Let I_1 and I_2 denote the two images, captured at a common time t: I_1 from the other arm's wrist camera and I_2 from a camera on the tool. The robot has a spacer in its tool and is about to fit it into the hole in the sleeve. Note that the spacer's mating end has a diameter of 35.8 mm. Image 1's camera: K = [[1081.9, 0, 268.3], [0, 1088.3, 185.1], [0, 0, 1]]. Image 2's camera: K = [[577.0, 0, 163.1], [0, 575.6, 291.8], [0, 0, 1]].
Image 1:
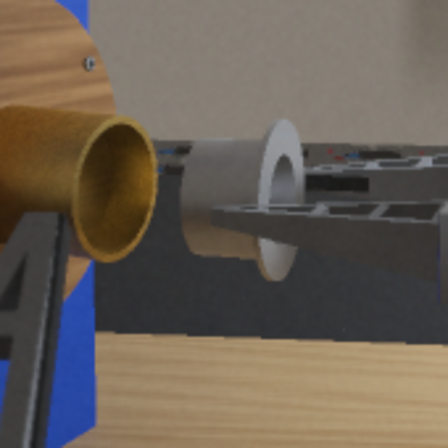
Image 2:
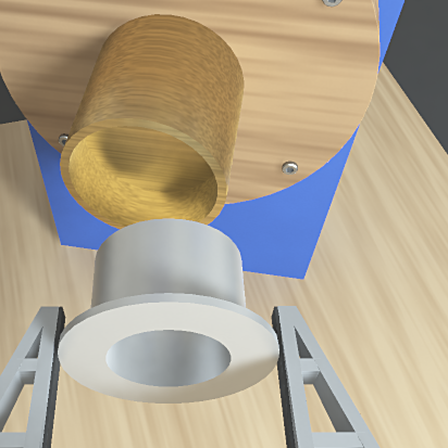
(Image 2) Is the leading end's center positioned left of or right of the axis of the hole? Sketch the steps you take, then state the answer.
Leading end at [168, 266], hole at [142, 184]
Gap along the axis ≈ 23.7 mm
Pushed straight in, it lands at [183, 194]
Its miss has a component of 42.1 px right
Scale that way ≈ 3.76 px/mm
Offset = 42.1 / 3.76 = 11.2 mm
Answer: right
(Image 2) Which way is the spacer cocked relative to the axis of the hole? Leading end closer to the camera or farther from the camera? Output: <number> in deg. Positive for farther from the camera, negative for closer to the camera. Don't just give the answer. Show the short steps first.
Leading end at [168, 266]
20 mm back along its center line: [168, 337]
If it were straight, that would be at [152, 338]
The difference has a component of 2.5 px closer to the camera
At about 1.98 px/mm, that's 2.5 / 1.98 = 1.3 mm
Its back end leans asin(1.3 / 20) = 4° that way, so its leading end points farther from the camera
Answer: +4
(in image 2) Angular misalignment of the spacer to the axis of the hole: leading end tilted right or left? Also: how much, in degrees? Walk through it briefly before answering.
Leading end at [168, 266]
20 mm back along its center line: [168, 337]
If it were straight, that would be at [152, 338]
The difference has a component of 14.8 px right
At about 4.4 px/mm, that's 14.8 / 4.4 = 3.4 mm
Its back end leans asin(3.4 / 20) = 10° that way, so its leading end points left
Answer: left, 10°
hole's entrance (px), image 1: [117, 189]
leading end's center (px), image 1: [202, 196]
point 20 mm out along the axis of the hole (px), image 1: [172, 196]
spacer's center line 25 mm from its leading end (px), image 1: [280, 200]
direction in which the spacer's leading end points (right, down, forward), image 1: [-0.95, -0.05, 0.29]
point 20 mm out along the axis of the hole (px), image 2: [126, 244]
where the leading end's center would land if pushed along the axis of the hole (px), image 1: [137, 187]
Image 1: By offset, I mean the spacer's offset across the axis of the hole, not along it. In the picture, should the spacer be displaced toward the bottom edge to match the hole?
Yes
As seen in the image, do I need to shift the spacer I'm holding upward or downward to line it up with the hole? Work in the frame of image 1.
downward
